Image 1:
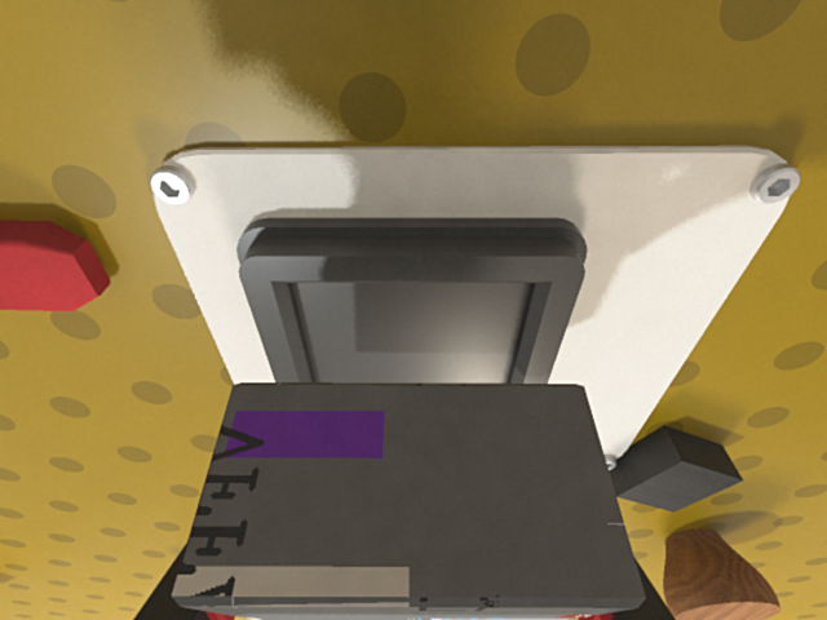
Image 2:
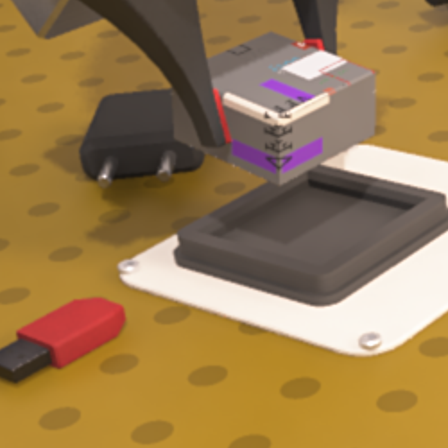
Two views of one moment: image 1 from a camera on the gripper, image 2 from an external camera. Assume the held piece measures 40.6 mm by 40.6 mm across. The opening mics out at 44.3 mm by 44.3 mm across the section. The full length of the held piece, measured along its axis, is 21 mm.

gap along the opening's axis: 23 mm
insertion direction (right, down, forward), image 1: [0.01, -0.66, 0.75]
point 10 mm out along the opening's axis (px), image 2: x=308, y=183

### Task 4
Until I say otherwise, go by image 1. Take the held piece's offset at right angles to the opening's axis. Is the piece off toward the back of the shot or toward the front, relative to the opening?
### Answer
Toward the front
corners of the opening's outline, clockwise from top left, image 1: x=284, y=289, x=538, y=290, x=502, y=429, x=320, y=428
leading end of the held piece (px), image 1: x=407, y=444

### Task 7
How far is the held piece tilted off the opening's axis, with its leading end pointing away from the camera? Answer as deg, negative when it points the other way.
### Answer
-9

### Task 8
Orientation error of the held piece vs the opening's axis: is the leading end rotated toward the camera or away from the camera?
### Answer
toward

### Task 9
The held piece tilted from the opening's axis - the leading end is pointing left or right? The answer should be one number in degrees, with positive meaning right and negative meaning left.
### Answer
0
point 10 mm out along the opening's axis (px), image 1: x=410, y=412
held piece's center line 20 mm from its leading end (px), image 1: x=407, y=604
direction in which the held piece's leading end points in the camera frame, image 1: [0.00, -0.77, 0.63]
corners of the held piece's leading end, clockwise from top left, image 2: x=177, y=140, x=272, y=96, x=371, y=136, x=279, y=185
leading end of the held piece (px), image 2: x=275, y=138
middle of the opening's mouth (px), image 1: x=410, y=370

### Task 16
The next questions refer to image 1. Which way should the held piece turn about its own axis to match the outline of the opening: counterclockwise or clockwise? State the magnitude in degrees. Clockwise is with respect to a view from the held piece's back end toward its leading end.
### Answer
counterclockwise, 1 degree
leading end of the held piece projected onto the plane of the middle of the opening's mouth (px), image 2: x=286, y=208
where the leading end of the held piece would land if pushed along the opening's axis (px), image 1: x=408, y=337
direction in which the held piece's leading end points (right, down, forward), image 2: [-0.07, 0.85, 0.53]
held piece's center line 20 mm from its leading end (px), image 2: x=274, y=76

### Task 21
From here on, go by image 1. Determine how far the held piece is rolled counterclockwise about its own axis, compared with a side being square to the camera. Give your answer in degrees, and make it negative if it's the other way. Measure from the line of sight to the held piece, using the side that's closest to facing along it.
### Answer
0
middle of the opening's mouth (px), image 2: x=313, y=214

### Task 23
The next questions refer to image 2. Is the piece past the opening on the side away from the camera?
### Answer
Yes

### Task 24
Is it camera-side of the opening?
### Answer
No.
